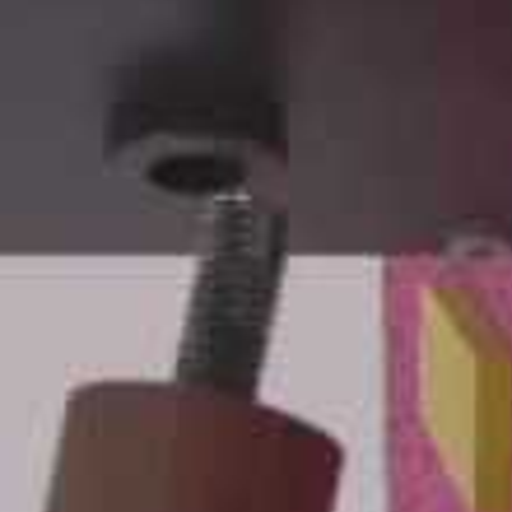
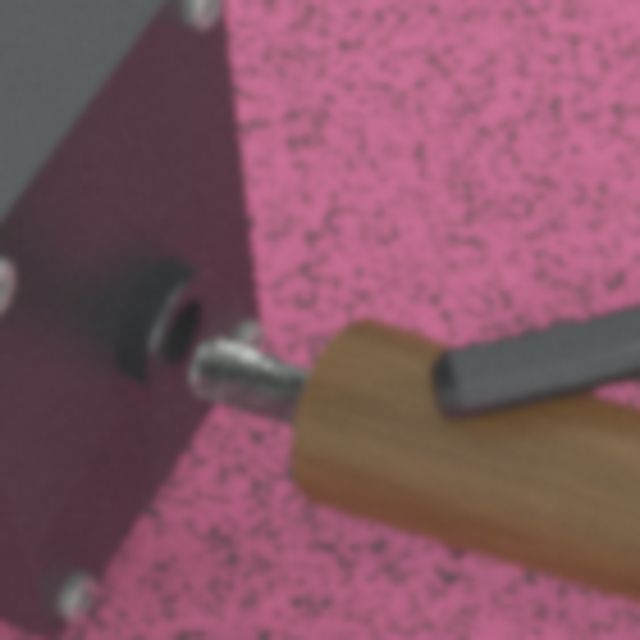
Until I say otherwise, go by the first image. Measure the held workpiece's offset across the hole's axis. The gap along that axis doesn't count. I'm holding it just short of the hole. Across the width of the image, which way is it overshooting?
To the right.
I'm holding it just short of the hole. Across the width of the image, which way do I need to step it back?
To the left.
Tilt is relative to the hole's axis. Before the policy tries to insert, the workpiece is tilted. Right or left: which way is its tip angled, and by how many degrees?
Right, 12 degrees
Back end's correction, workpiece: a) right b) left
a
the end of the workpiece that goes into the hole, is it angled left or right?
right
